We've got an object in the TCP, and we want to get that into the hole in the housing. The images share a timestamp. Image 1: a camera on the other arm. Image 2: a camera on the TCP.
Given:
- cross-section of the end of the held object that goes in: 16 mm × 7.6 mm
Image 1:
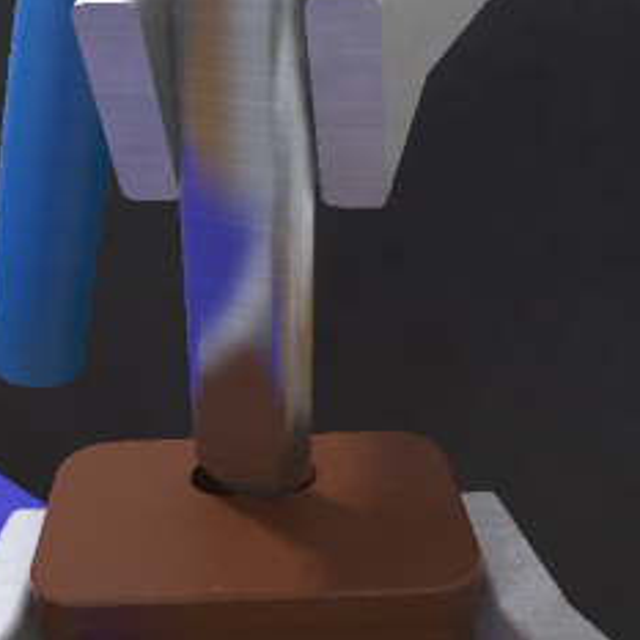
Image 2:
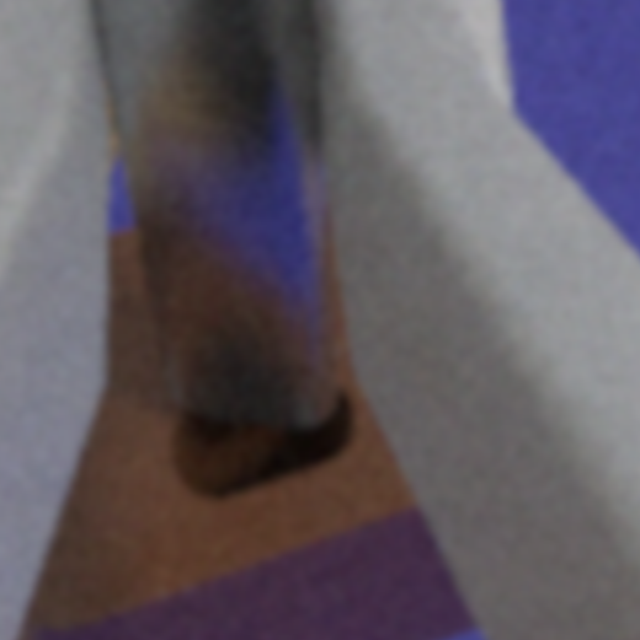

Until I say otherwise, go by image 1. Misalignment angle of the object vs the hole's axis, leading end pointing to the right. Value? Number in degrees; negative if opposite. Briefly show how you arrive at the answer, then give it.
Leading end at (252, 485)
50 mm back along its center line: (244, 109)
If it were straight, that would be at (237, 103)
The difference has a component of 7.2 px to the right
At about 9.46 px/mm, that's 7.2 / 9.46 = 0.8 mm
Its rear end leans asin(0.8 / 50) = 1° that way, so its leading end points to the left
Final answer: -1

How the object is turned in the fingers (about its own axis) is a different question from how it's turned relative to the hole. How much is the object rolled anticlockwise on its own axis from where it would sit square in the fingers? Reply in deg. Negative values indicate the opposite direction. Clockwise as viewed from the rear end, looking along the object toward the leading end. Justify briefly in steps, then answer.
Across its leading end, its midline runs from (221, 475) to (285, 495)
Square in the fingers, that would run from (217, 480) to (288, 490)
So it's rolled about 13° clockwise
Final answer: -13

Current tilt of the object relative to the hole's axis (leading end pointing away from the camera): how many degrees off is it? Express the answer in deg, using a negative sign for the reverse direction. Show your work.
If it were straight, the object would be seen about 54° from end-on
It's seen about 51° from end-on
Its rear end leans 54 - 51 = 3° nearer to the camera, so its leading end points further from the camera
Final answer: 3

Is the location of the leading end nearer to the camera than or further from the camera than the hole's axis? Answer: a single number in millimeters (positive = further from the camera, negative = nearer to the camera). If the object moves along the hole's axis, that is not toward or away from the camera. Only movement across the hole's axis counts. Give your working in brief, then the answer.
Image 1: leading end at (252, 485), hole at (253, 474)
Image 2: leading end at (253, 400), hole at (263, 433)
Let g be the gap along the axis, d the offset away from image 1's camera, and s the offset to the right in image 1
s ≈ -0.2 mm
In image 1 it looks -1.4 mm out along the axis: 0.82 g + 0.58 d = -1.4
In image 2 it looks 2.8 mm out along the axis: 0.39 g - 0.88 d - 0.25 s = 2.8
Solving: g = 0.4 mm, d = -3.0 mm
Final answer: -3.0

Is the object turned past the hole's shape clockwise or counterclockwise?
clockwise
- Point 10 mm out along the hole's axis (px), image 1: (251, 411)
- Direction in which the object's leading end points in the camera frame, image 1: [0.03, 0.85, 0.52]
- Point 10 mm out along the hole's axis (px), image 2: (259, 384)
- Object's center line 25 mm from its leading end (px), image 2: (234, 253)
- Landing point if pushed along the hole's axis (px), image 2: (253, 401)
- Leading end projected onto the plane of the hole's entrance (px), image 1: (252, 487)
